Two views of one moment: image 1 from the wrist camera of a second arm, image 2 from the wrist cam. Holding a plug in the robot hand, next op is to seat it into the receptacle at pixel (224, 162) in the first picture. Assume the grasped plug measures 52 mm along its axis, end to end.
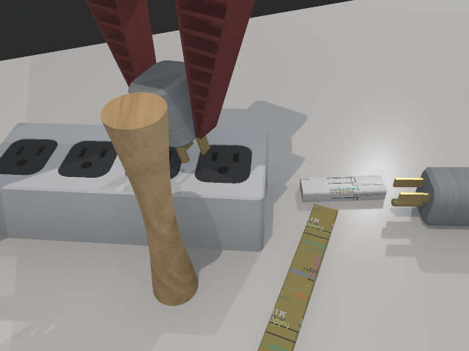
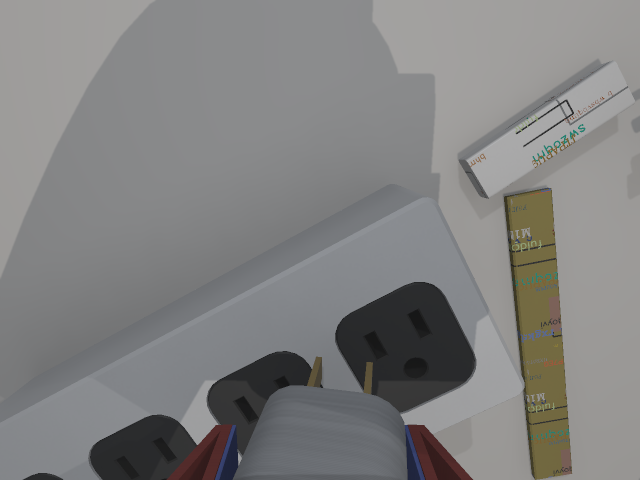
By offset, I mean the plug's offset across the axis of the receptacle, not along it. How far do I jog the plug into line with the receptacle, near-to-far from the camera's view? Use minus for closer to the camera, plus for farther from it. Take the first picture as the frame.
-5.2 mm
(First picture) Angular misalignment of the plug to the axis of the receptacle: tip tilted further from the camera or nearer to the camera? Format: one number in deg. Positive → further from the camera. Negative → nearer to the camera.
-2
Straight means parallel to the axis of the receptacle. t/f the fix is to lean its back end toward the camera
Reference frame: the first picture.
true
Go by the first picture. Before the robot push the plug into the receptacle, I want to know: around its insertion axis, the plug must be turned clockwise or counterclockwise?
Counterclockwise
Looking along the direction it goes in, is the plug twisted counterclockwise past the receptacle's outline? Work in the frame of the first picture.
No.
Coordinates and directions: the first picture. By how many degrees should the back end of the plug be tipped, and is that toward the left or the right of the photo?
11°, toward the right.
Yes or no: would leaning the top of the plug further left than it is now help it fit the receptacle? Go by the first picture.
no
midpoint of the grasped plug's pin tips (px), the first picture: (192, 154)
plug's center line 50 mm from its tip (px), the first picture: (161, 78)
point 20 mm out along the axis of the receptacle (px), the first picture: (221, 134)
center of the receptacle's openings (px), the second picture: (406, 351)
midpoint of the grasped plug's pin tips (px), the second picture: (343, 385)
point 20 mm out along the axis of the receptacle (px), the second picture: (427, 399)
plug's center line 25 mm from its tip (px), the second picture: (328, 472)
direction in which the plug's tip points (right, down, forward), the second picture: [0.18, -0.31, 0.93]
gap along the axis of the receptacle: 4.0 mm
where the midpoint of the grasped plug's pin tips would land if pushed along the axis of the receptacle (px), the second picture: (343, 376)
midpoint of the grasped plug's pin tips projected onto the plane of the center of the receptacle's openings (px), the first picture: (193, 160)
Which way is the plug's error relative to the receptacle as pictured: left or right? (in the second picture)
Left
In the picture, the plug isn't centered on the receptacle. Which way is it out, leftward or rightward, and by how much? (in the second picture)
Leftward, 17.9 mm
